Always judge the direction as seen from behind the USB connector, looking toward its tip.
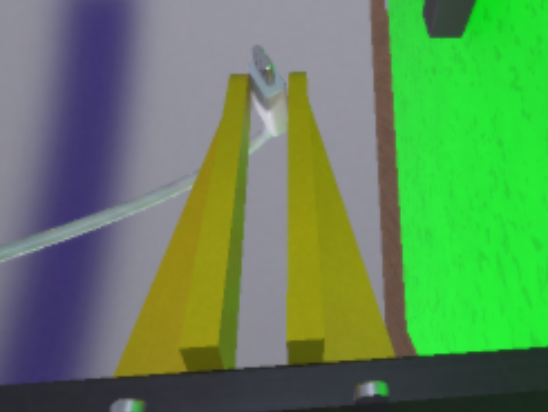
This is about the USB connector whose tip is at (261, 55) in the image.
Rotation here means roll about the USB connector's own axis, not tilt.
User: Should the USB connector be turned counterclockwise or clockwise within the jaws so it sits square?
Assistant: counterclockwise
